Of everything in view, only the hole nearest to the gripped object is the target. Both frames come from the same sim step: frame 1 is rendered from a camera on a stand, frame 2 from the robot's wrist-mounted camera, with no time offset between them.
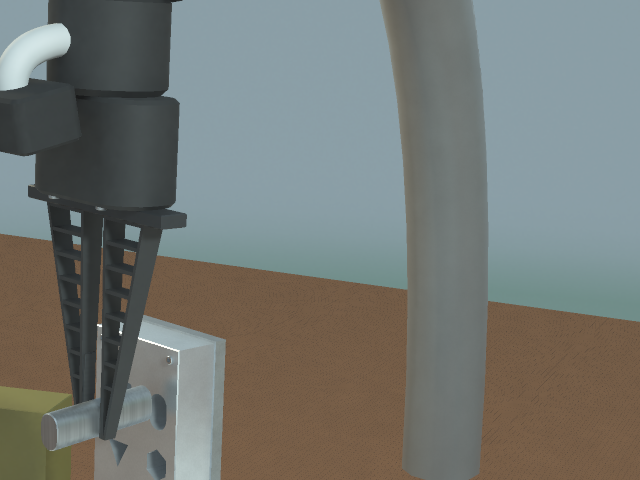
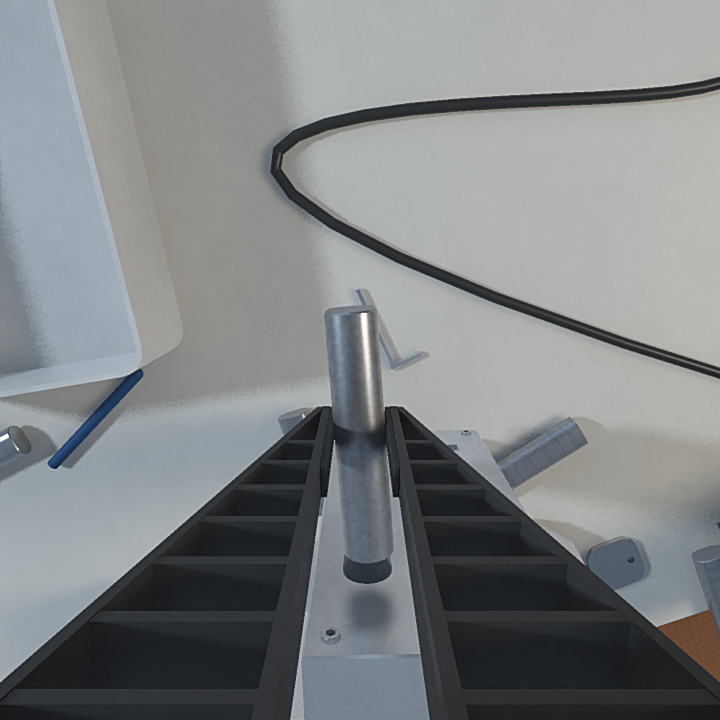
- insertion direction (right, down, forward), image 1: [0.68, -0.10, 0.73]
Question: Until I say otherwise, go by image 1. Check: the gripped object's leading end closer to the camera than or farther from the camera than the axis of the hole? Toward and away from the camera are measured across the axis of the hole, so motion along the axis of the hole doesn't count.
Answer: closer
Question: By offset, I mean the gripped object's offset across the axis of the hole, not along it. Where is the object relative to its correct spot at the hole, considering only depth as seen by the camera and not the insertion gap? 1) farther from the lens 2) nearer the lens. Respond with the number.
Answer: 2
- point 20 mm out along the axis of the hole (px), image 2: (365, 488)
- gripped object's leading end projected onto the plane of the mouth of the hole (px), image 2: (369, 576)
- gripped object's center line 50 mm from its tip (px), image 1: (59, 429)
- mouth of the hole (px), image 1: (157, 412)
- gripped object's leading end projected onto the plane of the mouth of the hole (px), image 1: (157, 399)
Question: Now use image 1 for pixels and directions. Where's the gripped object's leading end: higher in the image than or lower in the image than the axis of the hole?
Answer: higher
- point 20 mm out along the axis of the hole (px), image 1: (124, 420)
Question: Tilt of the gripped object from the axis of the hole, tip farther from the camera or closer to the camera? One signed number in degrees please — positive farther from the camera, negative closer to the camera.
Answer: 2
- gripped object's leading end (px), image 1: (144, 402)
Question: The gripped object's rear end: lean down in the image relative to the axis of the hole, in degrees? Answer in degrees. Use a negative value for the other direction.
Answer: 3
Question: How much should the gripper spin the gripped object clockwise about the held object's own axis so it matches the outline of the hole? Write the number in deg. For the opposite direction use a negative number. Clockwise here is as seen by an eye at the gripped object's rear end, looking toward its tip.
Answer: 0
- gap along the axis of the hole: 8 mm
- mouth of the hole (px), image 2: (367, 563)
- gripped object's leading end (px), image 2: (369, 545)
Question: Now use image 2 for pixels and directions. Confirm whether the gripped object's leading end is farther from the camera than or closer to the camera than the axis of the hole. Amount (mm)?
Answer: closer, 6 mm
